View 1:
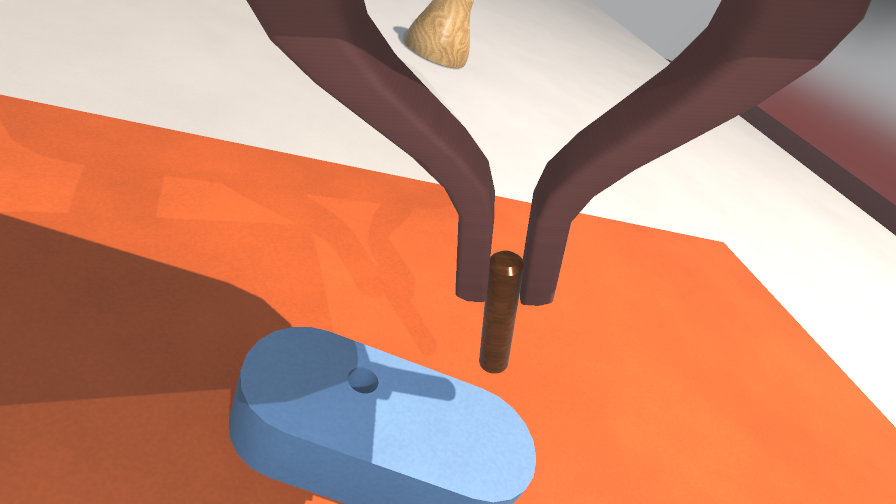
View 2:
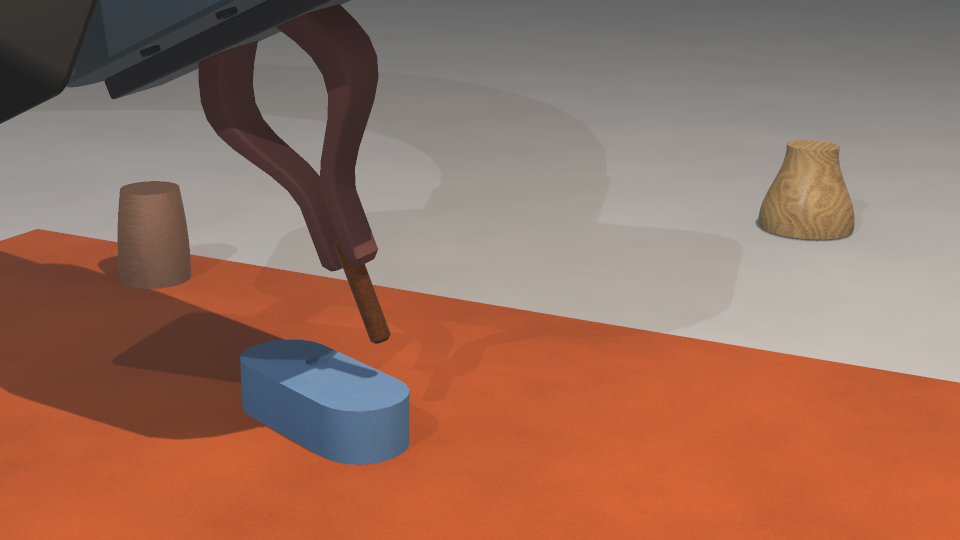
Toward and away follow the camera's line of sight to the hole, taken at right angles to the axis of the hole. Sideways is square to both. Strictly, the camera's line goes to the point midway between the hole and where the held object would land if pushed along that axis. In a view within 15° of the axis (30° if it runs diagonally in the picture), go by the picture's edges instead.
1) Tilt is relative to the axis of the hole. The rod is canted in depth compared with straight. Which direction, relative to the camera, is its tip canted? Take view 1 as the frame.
Away from the camera
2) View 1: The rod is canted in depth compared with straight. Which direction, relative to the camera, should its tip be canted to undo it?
Toward the camera
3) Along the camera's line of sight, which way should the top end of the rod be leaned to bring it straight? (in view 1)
Away from the camera
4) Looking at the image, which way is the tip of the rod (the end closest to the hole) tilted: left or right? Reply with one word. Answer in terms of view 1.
right
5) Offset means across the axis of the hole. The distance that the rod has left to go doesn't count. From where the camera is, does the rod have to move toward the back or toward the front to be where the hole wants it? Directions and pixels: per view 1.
front
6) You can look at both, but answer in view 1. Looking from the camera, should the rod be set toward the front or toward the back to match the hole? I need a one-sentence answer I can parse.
It should be set toward the front.
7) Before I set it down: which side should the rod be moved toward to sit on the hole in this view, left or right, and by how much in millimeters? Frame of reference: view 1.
Left, 19.9 millimeters
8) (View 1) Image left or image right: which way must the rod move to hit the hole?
Image left
